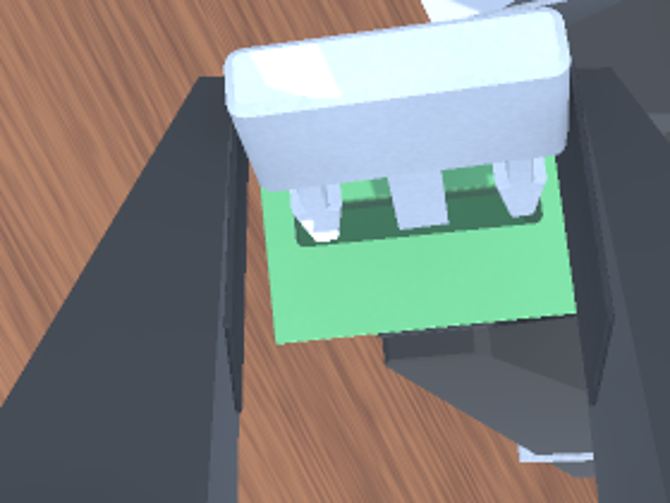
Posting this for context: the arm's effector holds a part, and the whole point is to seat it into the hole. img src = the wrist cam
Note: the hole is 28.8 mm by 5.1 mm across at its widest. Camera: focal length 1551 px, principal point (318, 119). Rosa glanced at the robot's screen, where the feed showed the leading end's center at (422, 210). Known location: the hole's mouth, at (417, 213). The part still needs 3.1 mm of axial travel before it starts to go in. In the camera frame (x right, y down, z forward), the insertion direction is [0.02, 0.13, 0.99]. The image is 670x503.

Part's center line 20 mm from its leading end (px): (408, 137)
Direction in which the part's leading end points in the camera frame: [0.13, 0.43, 0.90]
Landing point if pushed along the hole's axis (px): (420, 212)
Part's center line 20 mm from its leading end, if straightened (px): (431, 196)

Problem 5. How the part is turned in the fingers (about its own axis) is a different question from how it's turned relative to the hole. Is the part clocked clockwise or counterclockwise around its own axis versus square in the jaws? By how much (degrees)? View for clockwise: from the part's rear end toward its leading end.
Counterclockwise, 4°

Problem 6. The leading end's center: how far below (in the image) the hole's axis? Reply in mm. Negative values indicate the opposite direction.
-0.1

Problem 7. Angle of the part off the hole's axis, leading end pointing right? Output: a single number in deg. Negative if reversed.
6

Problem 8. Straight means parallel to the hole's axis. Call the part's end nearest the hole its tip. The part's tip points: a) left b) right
b

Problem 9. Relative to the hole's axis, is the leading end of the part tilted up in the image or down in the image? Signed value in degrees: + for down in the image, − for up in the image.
18

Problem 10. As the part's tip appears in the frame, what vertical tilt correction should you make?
Tip tilted up

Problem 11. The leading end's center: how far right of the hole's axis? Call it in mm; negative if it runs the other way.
0.3

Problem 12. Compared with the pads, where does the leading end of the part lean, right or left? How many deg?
Right, 6°
